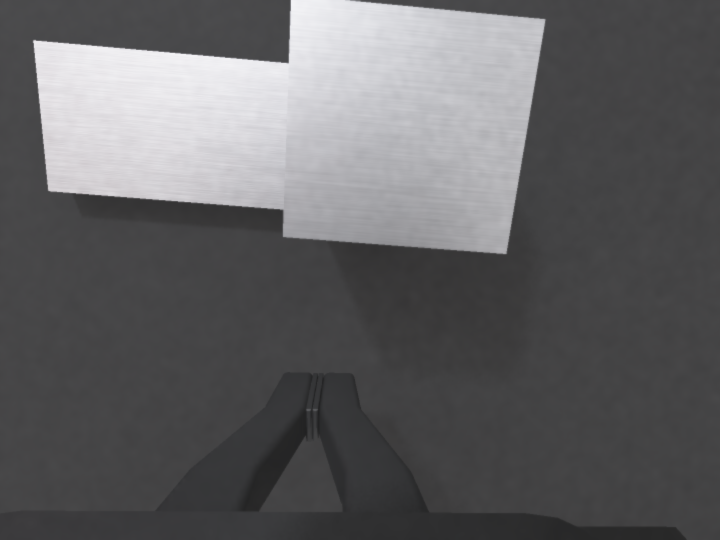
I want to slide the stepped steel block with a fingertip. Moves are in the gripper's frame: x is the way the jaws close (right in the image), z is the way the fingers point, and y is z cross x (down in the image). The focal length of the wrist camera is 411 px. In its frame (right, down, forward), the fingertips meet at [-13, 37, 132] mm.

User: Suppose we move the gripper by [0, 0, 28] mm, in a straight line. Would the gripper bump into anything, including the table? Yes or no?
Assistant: No

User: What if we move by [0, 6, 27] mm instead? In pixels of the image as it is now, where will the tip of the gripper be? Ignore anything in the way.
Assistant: [324, 364]

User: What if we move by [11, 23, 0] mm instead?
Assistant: [351, 450]
